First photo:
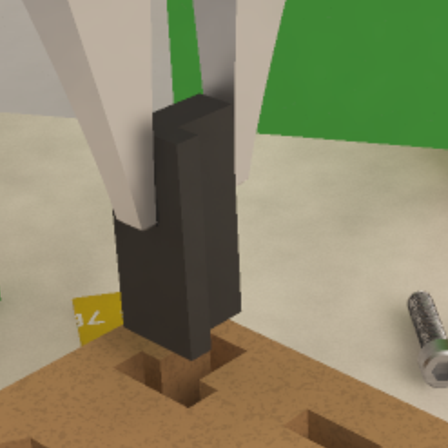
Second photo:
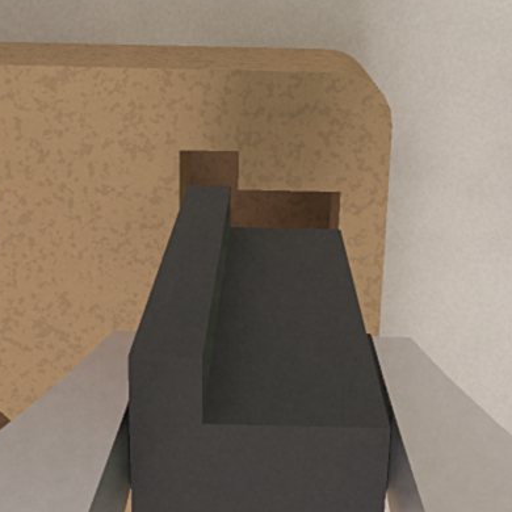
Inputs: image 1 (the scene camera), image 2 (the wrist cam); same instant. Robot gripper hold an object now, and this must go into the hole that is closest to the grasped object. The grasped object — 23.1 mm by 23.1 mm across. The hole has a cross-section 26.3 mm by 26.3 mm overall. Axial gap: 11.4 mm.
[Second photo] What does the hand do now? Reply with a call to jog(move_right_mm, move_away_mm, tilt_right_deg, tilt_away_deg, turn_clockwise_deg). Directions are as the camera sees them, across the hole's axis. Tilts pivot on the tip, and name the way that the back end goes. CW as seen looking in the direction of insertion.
jog(-0.9, -1.0, 0, 0, 0)

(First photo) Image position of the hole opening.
(189, 363)

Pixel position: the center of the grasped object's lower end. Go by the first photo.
(192, 323)

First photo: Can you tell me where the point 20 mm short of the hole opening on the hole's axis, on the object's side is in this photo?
(184, 292)

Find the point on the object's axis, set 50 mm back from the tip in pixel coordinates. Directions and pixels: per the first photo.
(179, 130)

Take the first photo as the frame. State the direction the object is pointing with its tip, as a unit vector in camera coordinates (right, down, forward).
[0.01, 0.88, 0.48]

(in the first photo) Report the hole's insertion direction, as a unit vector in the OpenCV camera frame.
[0.01, 0.88, 0.48]

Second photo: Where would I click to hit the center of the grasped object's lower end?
(263, 259)

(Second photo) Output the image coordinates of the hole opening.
(259, 229)

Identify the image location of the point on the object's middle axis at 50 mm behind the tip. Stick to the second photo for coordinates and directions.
(259, 450)

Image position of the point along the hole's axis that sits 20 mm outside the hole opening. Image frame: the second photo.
(257, 274)

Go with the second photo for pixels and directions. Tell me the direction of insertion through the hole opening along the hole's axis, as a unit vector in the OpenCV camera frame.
[0.01, -0.26, 0.96]

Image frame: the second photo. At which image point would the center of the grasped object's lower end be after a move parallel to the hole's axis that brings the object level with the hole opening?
(264, 234)

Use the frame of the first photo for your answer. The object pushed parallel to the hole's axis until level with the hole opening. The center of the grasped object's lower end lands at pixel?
(195, 363)
